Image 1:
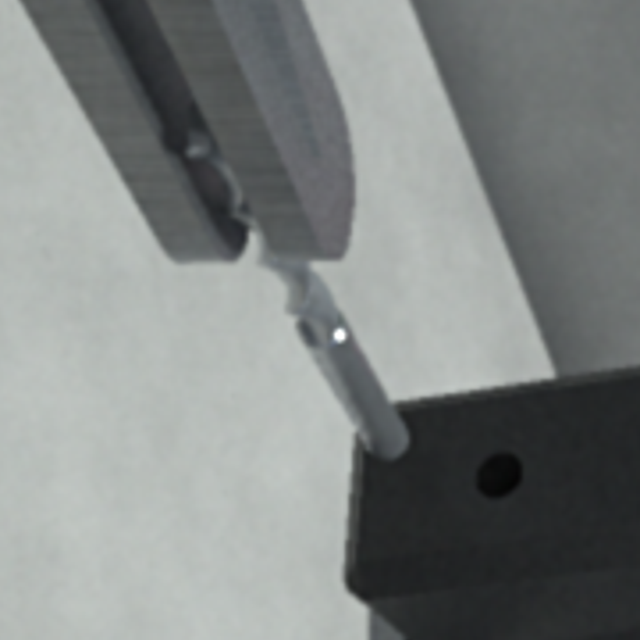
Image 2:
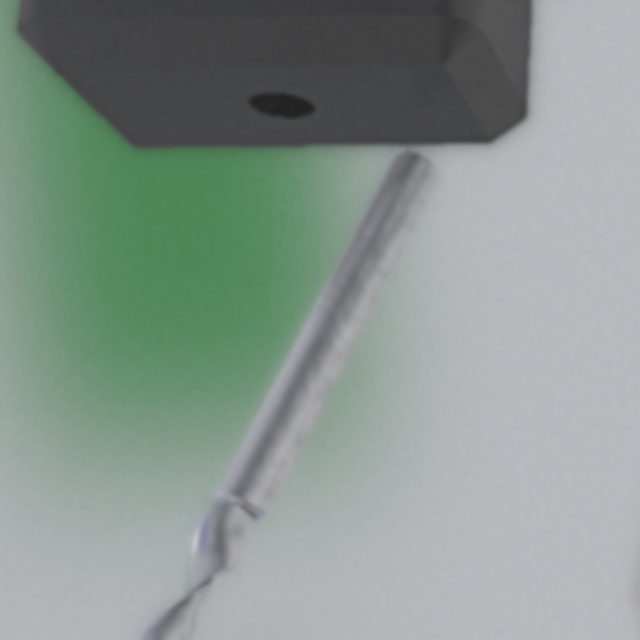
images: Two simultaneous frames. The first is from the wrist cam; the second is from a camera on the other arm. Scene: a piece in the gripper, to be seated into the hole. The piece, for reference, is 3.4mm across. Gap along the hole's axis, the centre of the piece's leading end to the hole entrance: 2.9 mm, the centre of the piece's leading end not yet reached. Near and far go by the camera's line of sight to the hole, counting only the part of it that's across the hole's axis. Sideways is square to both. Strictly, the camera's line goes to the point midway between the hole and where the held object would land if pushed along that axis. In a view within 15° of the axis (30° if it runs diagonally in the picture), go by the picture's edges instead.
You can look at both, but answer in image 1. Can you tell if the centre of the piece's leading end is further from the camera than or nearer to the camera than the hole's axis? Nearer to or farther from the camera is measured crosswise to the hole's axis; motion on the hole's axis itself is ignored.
Further
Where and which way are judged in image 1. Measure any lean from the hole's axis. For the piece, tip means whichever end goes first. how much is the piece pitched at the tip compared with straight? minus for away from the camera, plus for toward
-20°
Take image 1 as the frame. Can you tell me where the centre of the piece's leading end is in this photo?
(387, 440)
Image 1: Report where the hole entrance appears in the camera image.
(499, 475)
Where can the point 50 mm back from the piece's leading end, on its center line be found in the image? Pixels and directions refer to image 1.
(239, 185)
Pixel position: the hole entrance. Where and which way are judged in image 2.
(282, 105)
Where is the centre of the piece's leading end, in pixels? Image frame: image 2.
(420, 162)
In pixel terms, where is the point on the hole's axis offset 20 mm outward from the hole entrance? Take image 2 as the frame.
(258, 400)
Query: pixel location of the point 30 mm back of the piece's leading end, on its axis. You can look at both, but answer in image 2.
(210, 561)
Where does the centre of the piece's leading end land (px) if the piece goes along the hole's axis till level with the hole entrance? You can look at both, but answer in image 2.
(422, 122)
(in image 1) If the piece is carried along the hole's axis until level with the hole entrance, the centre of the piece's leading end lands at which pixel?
(405, 456)
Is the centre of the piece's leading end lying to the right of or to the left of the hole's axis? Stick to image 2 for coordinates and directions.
Right
